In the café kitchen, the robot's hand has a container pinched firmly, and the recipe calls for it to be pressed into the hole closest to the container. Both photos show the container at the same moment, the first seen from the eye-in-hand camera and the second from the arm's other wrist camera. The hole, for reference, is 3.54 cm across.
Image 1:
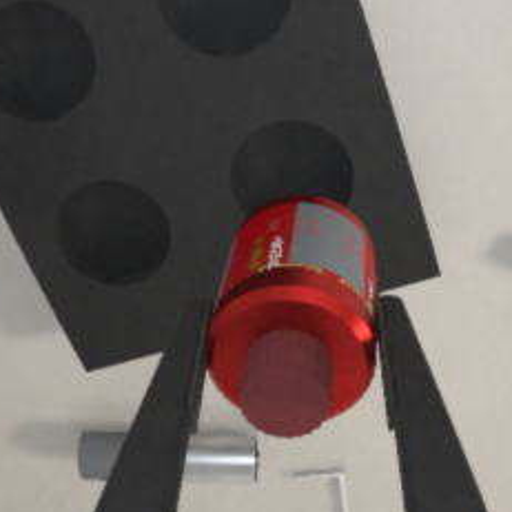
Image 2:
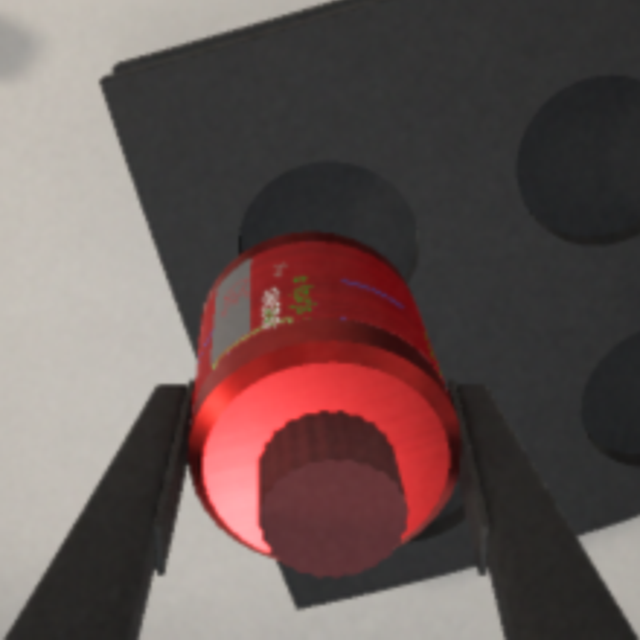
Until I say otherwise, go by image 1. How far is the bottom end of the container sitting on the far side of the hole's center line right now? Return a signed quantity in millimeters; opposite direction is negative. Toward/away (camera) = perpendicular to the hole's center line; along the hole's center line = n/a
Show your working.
Image 1: leading end at (303, 255), hole at (291, 179)
Image 2: leading end at (309, 326), hole at (329, 247)
Let g be the gap along the axis, d the offset away from image 1's camera, and s the offset to the right in image 1
s ≈ 3.5 mm
In image 1 it looks 18.2 mm out along the axis: 0.4 g + 0.92 d - 0.02 s = 18.2
In image 2 it looks 12.9 mm out along the axis: 0.35 g - 0.93 d - 0.07 s = 12.9
Solving: g = 41.9 mm, d = 1.6 mm
Final answer: 1.6

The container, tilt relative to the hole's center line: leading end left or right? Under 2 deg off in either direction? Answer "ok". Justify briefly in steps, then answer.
Leading end at (303, 255)
50 mm back along its center line: (287, 381)
If it were straight, that would be at (302, 381)
The difference has a component of 15.1 px left
At about 5.25 px/mm, that's 15.1 / 5.25 = 2.9 mm
Its tail end leans asin(2.9 / 50) = 3° that way, so its leading end points right
Final answer: Right

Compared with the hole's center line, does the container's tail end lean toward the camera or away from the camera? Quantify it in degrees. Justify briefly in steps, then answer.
If it were straight, the container would be seen about 29° from end-on
It's seen about 29° from end-on
Its tail end leans 29 - 29 = 0°
Final answer: 0 deg
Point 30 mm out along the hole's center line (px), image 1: (290, 226)
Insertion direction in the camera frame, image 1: [-0.01, -0.49, 0.87]
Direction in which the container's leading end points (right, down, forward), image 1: [0.04, -0.49, 0.87]
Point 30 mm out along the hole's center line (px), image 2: (330, 307)
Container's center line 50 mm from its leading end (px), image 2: (329, 490)
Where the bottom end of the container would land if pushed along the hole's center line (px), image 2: (311, 238)
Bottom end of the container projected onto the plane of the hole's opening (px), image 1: (304, 184)
